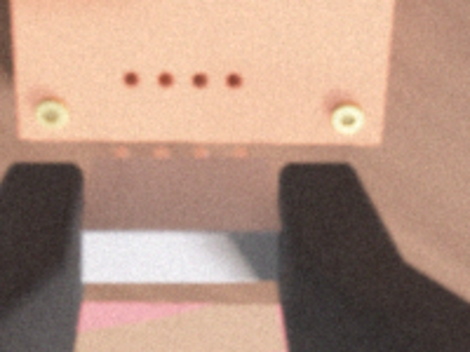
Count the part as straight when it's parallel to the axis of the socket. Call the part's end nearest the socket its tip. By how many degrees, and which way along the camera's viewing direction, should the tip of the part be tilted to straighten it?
10° toward the camera
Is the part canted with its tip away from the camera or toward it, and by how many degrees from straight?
Tip away from the camera, 10°
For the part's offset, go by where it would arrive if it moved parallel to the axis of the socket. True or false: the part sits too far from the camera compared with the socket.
False
